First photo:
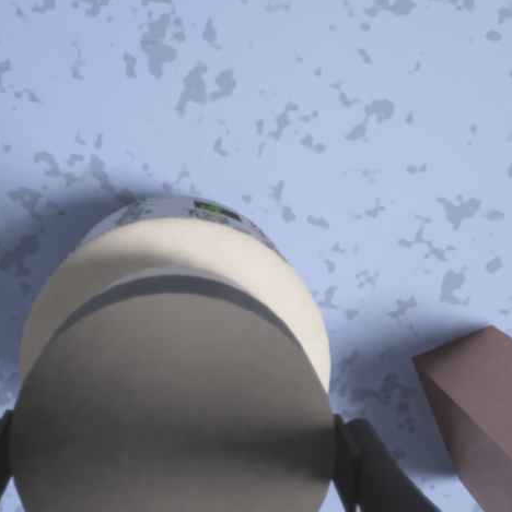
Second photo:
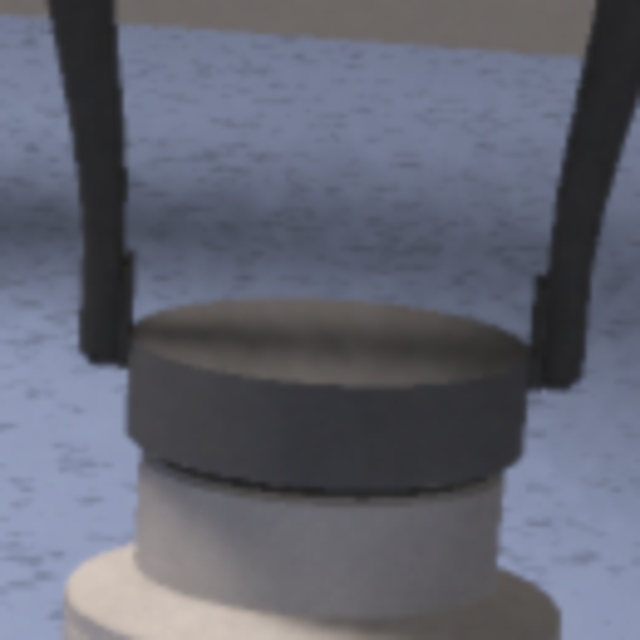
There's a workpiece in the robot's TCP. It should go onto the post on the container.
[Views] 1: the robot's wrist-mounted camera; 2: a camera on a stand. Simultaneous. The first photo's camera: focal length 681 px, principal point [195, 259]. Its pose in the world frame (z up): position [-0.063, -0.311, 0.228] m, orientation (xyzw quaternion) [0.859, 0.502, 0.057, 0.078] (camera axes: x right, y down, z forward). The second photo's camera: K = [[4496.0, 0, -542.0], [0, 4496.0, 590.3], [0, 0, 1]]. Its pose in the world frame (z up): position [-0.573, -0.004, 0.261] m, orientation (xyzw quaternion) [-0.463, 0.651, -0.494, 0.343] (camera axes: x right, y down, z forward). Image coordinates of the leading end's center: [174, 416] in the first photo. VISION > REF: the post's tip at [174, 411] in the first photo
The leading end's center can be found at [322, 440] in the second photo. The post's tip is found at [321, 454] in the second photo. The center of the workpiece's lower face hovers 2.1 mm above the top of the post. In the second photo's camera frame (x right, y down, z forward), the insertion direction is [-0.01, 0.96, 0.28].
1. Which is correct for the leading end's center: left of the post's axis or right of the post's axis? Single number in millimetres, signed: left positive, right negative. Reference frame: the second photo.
0.0

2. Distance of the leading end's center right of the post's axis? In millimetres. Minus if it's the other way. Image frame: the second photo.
0.0

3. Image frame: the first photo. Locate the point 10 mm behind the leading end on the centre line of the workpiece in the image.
[173, 438]

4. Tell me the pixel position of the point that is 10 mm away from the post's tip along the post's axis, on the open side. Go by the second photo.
[326, 387]

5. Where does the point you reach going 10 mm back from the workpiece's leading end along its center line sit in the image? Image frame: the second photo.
[327, 373]

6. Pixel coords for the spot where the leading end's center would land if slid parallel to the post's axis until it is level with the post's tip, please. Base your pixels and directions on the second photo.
[321, 454]

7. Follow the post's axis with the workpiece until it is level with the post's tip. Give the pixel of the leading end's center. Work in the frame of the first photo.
[174, 411]
